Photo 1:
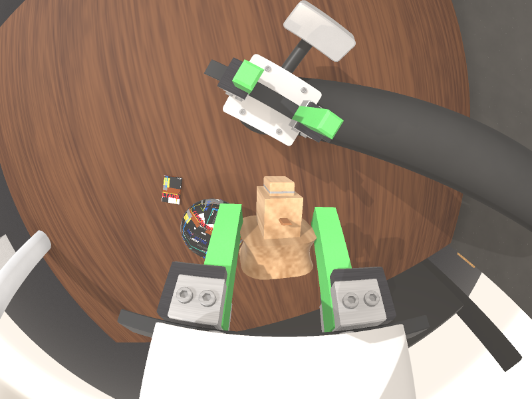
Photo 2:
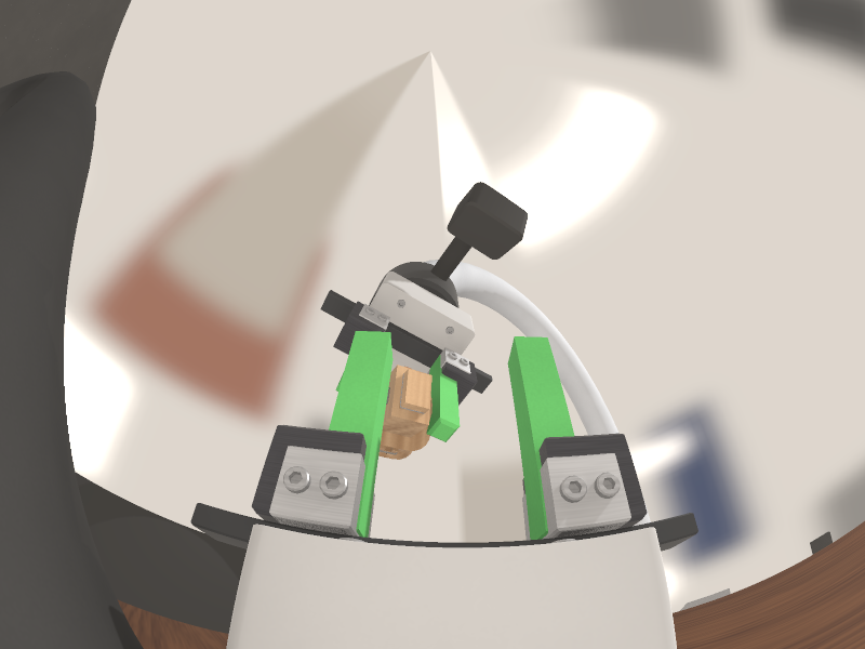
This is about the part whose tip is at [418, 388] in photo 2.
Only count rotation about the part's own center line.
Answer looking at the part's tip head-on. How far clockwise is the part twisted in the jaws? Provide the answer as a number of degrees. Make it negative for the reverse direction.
-12
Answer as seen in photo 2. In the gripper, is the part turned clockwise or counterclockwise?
Counterclockwise
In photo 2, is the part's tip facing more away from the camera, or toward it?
Toward
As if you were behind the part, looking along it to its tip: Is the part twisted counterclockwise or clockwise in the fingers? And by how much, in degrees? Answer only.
Clockwise, 12°
